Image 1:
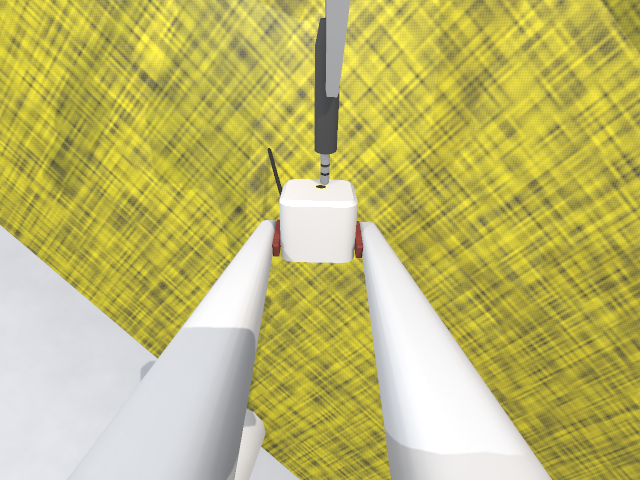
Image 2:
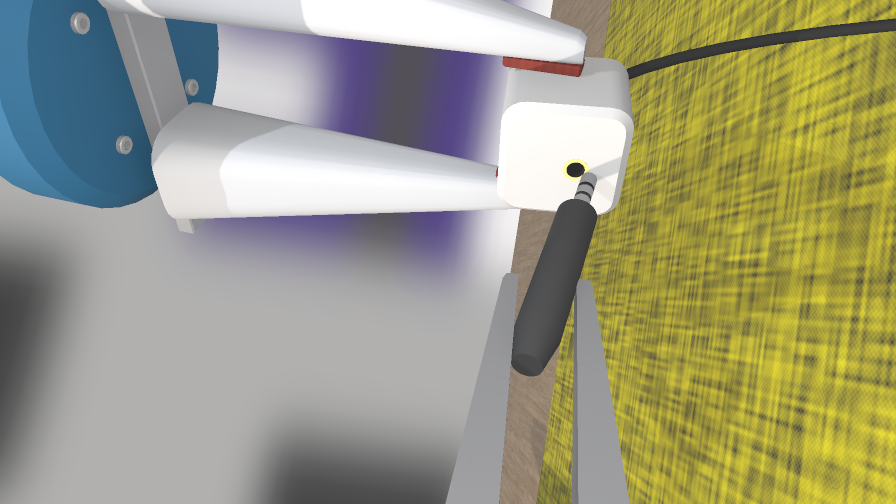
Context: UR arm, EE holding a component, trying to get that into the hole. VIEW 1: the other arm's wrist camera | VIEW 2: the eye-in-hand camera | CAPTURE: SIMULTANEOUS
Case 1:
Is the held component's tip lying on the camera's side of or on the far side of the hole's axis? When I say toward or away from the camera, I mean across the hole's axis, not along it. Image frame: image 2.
Far side
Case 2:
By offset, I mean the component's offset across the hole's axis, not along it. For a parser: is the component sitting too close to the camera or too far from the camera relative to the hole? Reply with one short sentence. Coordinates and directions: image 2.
It is too far from the camera.
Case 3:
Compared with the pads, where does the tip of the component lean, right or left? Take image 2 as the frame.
Right
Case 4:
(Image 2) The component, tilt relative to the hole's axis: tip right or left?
Right
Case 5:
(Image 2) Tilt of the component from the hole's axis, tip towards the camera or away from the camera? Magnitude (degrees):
Away, 2 degrees
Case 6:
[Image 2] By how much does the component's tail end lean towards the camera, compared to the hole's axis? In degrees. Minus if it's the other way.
2
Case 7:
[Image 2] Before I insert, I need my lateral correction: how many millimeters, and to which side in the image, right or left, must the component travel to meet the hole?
3.0 mm, left
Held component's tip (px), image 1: (324, 183)
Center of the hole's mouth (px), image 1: (320, 186)
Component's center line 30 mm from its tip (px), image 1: (326, 105)
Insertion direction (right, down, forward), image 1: [-0.02, 0.89, 0.45]
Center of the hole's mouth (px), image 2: (575, 169)
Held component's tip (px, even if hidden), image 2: (589, 177)
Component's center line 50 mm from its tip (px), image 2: (534, 342)
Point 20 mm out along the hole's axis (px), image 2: (575, 228)
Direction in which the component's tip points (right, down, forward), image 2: [0.33, -0.63, 0.71]
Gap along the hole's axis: 0.4 mm
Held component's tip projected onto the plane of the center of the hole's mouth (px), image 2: (589, 176)
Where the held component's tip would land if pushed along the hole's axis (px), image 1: (324, 184)
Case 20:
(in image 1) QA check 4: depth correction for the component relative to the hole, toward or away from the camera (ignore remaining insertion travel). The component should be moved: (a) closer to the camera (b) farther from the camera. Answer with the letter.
a
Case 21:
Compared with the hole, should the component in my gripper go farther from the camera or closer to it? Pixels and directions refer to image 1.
It should go closer to the camera.
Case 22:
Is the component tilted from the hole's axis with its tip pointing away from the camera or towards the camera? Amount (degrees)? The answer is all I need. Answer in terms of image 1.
Away, 11 degrees
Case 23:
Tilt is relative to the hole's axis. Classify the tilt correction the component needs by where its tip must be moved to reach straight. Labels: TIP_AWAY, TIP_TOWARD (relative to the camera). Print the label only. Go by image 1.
TIP_TOWARD
